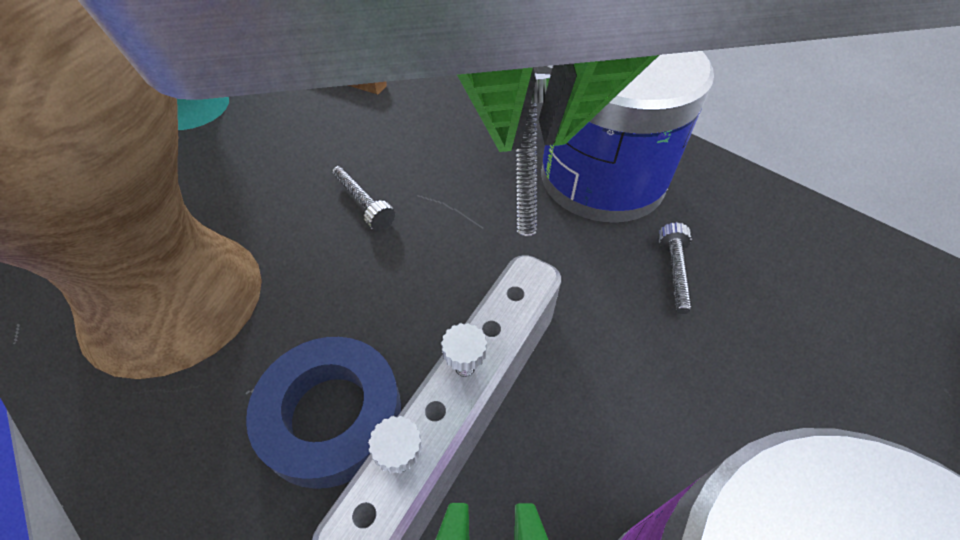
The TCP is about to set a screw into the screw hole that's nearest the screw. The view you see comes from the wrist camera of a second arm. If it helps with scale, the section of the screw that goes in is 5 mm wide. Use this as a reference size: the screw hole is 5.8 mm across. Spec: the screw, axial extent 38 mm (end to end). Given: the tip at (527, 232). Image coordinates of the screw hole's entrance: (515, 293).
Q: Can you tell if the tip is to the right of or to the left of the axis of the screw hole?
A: Right
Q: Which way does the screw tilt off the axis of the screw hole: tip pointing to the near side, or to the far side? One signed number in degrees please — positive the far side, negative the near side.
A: -25
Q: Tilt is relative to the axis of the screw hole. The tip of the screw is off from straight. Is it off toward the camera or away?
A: toward
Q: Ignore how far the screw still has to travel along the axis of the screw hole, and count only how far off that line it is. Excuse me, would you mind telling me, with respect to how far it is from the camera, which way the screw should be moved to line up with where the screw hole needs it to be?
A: Farther from the camera
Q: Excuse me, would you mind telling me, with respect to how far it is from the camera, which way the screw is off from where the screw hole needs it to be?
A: Too near the camera
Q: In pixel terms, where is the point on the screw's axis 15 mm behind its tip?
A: (526, 175)
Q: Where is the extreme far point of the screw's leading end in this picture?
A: (528, 228)
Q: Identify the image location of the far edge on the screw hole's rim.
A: (516, 286)
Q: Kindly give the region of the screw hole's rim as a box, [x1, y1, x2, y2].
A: [506, 286, 524, 301]
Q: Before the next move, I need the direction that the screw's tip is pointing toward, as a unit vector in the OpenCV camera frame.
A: [0.05, 0.89, 0.46]
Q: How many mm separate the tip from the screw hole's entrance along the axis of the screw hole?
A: 34.7 mm
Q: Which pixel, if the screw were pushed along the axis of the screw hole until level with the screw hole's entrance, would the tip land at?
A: (517, 305)
